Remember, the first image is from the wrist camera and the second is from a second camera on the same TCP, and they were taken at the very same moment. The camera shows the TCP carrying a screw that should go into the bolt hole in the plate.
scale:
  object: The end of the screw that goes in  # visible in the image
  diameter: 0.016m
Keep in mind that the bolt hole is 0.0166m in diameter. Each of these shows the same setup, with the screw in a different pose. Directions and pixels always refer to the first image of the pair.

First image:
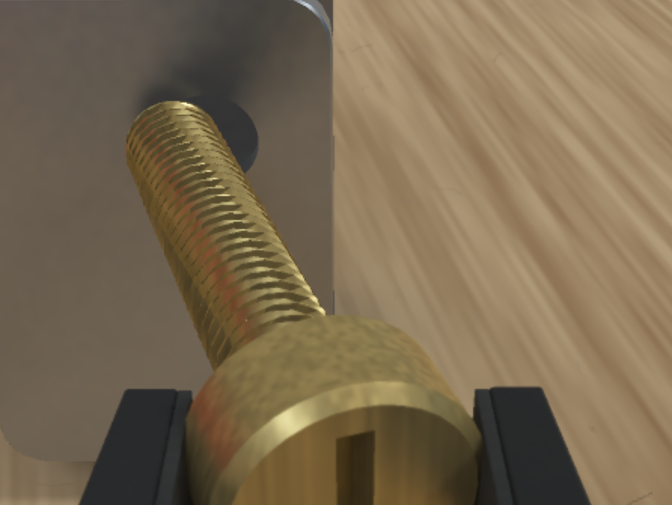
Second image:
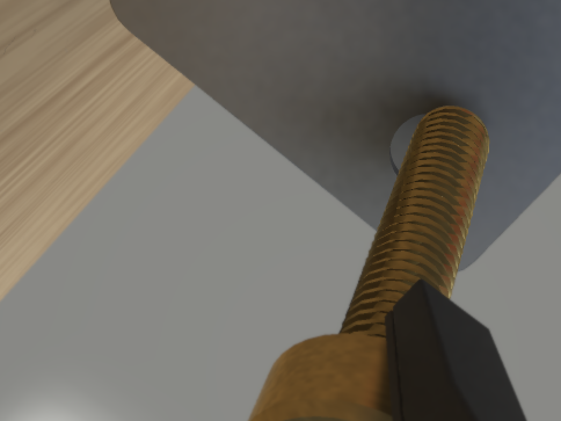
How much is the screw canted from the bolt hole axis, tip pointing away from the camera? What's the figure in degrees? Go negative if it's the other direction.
6.5
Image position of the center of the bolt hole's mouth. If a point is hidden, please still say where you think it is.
(209, 141)
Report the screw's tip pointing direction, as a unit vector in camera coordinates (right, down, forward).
[-0.30, -0.57, 0.77]

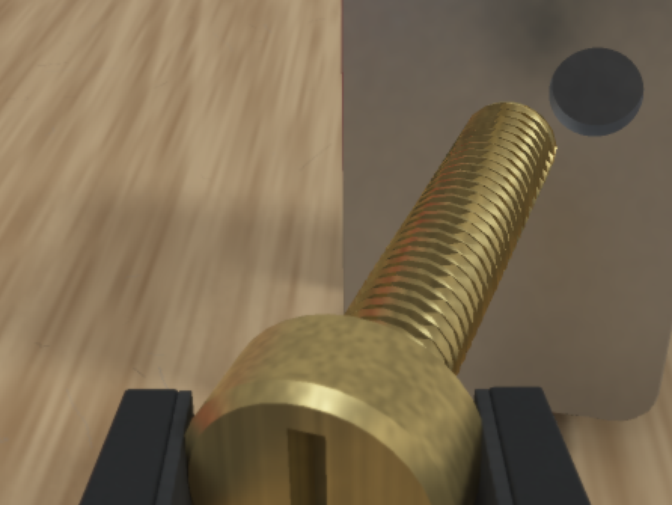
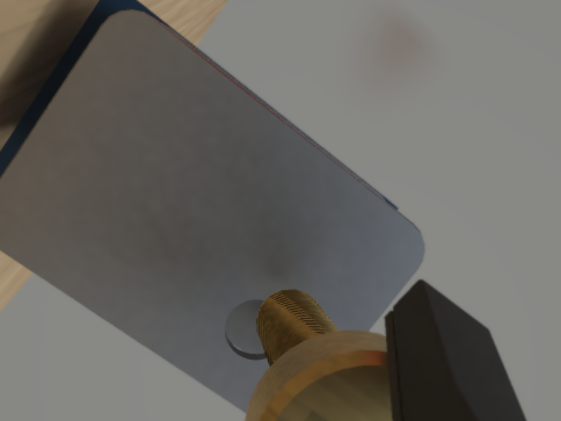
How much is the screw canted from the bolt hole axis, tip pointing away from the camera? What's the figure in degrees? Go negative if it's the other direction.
-0.9
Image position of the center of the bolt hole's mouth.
(595, 93)
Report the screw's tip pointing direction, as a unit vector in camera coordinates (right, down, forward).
[0.35, -0.56, 0.75]

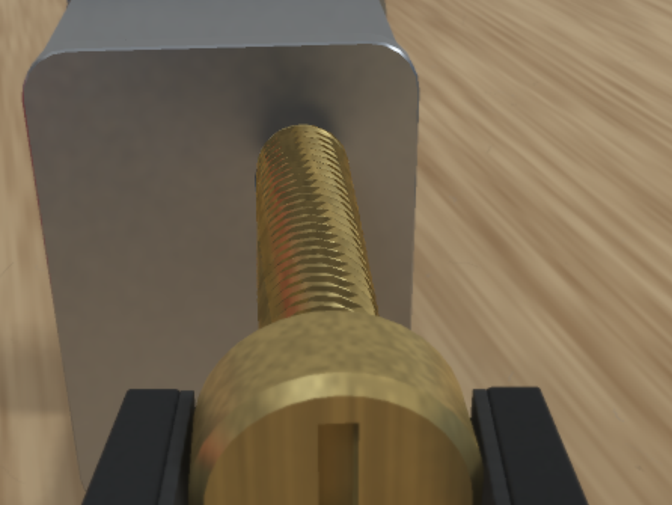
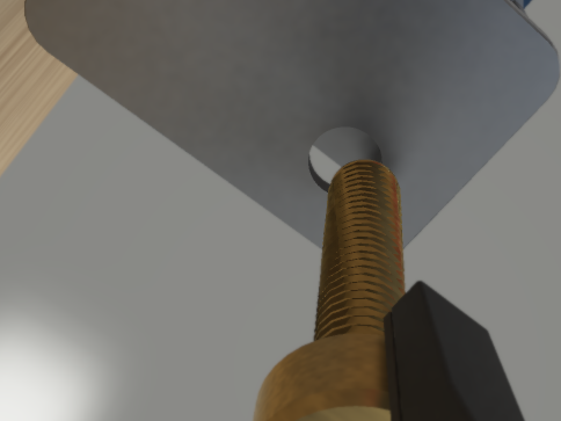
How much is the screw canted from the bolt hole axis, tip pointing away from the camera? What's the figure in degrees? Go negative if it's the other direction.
-0.4
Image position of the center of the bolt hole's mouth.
(301, 181)
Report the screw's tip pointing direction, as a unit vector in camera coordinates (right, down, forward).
[-0.05, -0.53, 0.84]

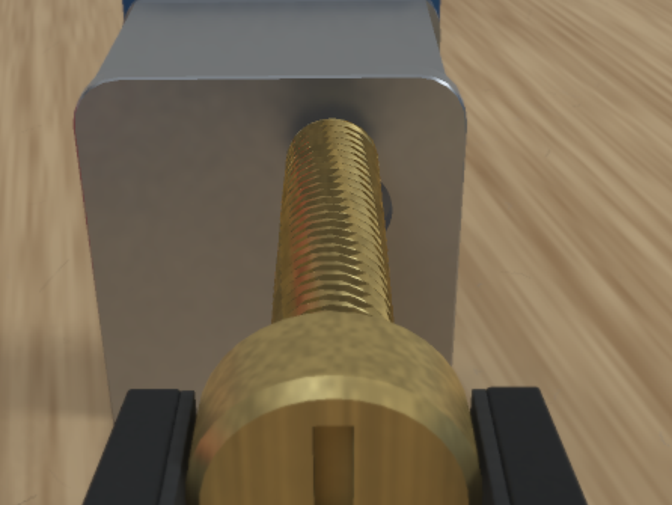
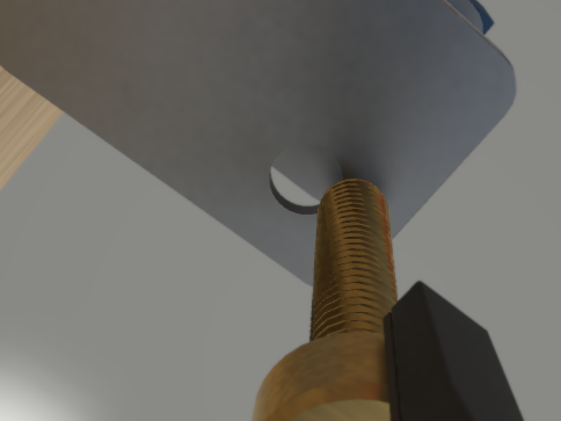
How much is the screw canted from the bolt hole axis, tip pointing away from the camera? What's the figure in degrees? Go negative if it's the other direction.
0.0
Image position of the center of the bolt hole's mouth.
(346, 211)
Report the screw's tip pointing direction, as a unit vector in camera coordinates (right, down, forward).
[0.01, -0.54, 0.84]
